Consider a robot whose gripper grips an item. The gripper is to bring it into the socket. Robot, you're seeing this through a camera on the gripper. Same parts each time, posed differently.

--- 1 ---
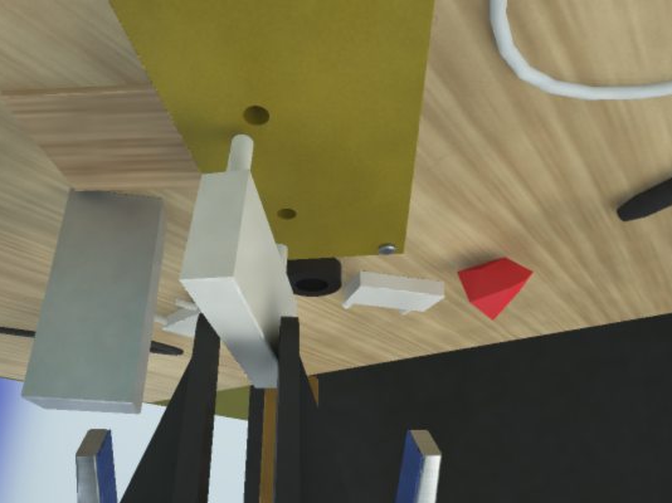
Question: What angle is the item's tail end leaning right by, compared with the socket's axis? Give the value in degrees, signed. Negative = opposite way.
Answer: -3

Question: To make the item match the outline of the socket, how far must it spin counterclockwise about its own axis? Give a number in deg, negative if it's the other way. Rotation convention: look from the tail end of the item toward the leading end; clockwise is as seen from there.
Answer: -2

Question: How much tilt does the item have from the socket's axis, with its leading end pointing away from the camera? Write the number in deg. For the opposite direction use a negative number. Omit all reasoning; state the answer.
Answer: 8

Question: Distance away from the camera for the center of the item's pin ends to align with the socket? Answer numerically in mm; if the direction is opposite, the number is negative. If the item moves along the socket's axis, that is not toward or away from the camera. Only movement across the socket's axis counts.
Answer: -4.6

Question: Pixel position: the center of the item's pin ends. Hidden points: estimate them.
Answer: (263, 201)

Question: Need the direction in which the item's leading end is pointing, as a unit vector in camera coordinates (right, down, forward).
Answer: [0.08, -0.86, 0.50]

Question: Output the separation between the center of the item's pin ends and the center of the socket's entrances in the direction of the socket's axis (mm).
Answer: 5.6 mm

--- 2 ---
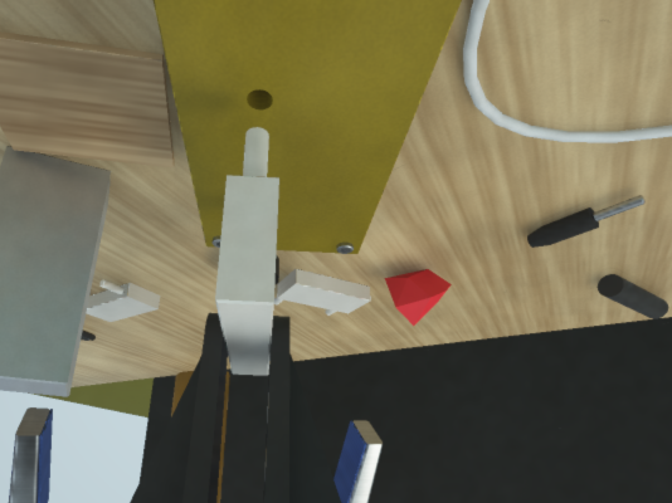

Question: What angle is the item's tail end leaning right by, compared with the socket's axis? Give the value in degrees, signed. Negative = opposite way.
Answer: 0

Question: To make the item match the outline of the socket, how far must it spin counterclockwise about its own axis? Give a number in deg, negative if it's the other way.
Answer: 0

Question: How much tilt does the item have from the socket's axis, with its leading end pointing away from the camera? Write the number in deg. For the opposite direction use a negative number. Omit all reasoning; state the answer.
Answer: 0

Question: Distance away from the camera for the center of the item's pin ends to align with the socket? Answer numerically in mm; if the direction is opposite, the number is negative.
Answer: 0.0

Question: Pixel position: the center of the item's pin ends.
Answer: (257, 188)

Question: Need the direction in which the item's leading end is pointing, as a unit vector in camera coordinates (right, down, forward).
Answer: [0.04, -0.93, 0.38]

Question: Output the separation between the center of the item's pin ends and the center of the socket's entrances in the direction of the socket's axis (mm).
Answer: 8.9 mm
